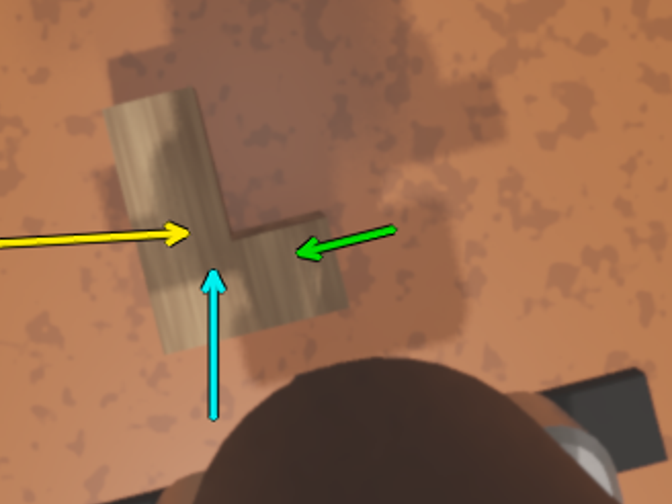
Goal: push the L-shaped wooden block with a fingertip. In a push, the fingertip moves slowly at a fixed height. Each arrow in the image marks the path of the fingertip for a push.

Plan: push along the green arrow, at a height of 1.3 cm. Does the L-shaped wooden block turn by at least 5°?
Yes.

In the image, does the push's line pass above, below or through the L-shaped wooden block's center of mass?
Below it

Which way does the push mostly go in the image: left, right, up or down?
left

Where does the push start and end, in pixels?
From [392, 229] to [300, 253]
